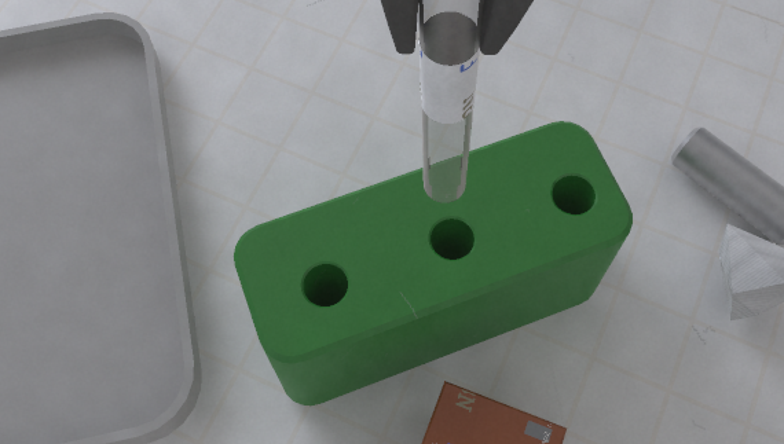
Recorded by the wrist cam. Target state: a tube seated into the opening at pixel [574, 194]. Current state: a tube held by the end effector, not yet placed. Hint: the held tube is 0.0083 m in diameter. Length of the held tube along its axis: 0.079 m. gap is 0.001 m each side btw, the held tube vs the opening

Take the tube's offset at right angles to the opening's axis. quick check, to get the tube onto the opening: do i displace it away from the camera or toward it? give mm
away from the camera, 24.1 mm

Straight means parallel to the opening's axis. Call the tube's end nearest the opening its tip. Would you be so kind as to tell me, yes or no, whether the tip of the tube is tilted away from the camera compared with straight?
Yes

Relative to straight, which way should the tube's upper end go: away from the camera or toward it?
Its upper end should go away from the camera.

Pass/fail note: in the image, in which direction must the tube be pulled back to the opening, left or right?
Right

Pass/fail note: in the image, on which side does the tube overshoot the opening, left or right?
Left
